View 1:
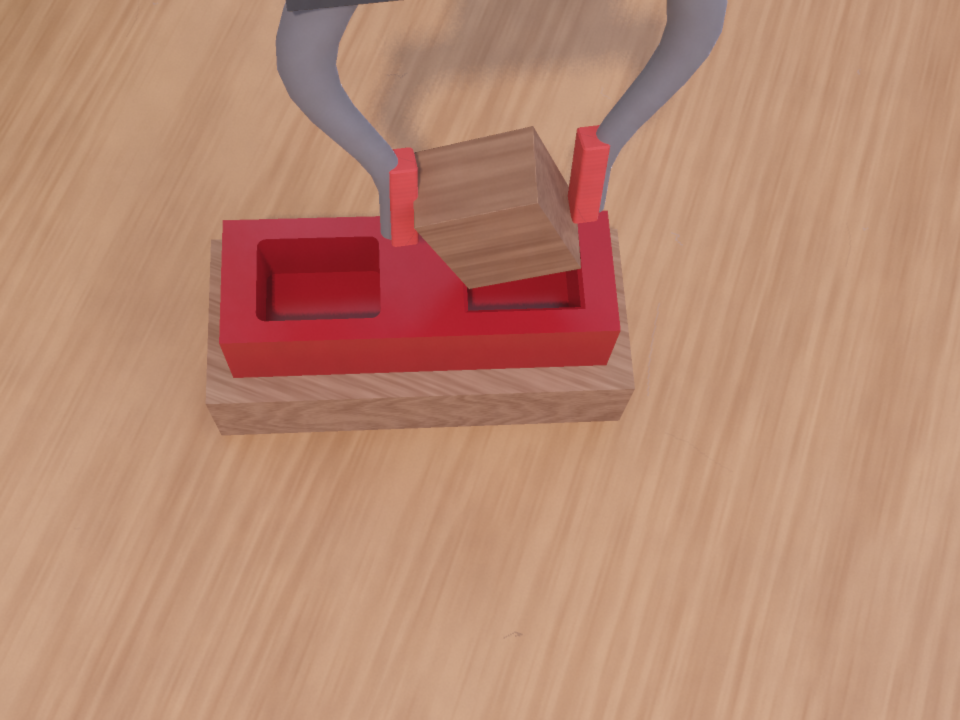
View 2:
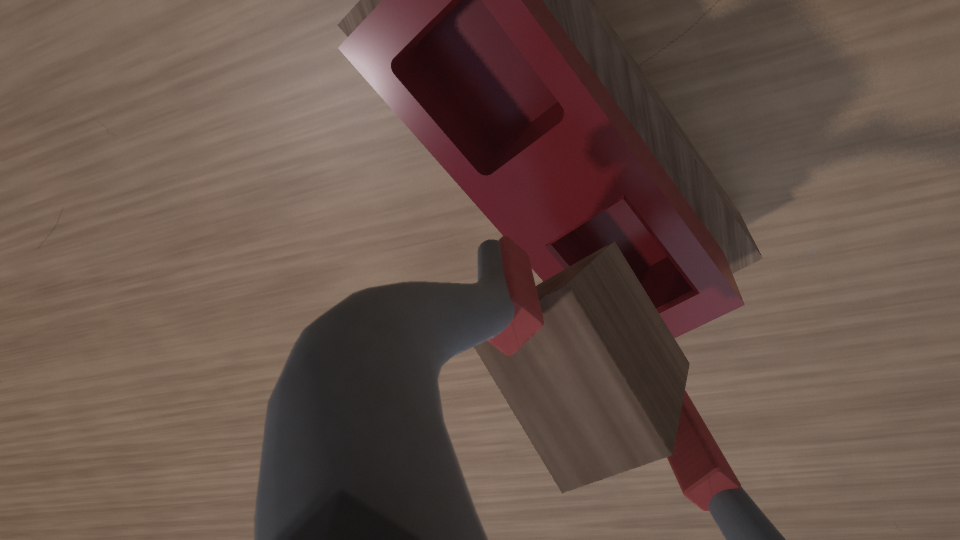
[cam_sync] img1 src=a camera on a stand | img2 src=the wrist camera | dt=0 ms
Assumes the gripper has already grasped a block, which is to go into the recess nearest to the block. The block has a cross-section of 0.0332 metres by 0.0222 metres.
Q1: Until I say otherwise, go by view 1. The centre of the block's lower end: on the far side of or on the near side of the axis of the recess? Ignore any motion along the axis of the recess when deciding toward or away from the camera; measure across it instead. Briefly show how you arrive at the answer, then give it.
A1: View 1: leading end at (522, 243), recess at (522, 272)
View 2: leading end at (610, 322), recess at (622, 269)
Let g be the gap along the axis, d the offset away from view 1's camera, and s the offset to the right in view 1
s ≈ -1.5 mm
In view 1 it looks 8.0 mm out along the axis: 0.44 g + 0.9 d = 8.0
In view 2 it looks 12.5 mm out along the axis: 0.52 g - 0.24 d + 0.82 s = 12.5
Solving: g = 24.9 mm, d = -3.3 mm
So: near side

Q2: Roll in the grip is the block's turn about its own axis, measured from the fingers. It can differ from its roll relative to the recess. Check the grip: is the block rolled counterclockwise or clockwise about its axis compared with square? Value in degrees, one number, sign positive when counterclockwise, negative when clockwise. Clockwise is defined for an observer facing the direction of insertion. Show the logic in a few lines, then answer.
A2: Across its leading end, its midline runs from (467, 254) to (578, 233)
Square in the fingers, that would run from (468, 262) to (577, 224)
So it's rolled about 9° clockwise
So: -9

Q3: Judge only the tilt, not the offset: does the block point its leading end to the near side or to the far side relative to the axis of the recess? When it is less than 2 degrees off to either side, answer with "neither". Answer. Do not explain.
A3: far side

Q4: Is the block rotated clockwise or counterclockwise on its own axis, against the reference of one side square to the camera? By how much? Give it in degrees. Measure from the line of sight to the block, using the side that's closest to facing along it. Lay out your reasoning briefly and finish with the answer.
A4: Across its leading end, its midline runs from (467, 254) to (578, 233)
Square to the camera, that would run from (475, 278) to (569, 209)
So it's rolled about 29° clockwise
So: 29 degrees clockwise

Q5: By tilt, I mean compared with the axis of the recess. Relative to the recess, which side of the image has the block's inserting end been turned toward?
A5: Right

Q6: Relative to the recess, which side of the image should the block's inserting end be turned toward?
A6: Left
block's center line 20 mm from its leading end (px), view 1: (500, 213)
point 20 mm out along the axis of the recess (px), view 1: (528, 242)
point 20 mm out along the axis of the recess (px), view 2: (625, 311)
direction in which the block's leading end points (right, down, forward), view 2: [0.41, -0.22, 0.89]
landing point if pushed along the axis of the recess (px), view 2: (608, 268)
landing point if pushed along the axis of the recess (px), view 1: (515, 280)
